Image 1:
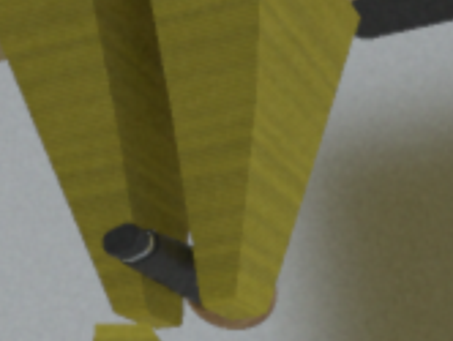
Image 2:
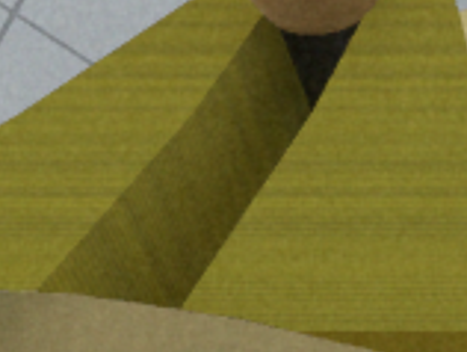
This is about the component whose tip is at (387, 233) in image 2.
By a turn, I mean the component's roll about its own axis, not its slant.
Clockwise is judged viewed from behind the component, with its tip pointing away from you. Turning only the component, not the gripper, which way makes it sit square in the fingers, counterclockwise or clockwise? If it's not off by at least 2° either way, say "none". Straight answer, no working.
Counterclockwise
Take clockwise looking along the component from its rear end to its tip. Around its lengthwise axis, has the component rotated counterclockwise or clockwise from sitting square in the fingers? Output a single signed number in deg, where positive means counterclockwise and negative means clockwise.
-17.7
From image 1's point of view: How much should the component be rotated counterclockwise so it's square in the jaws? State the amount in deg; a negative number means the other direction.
-17.7
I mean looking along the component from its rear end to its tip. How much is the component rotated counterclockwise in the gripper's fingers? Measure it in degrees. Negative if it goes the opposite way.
-17.7
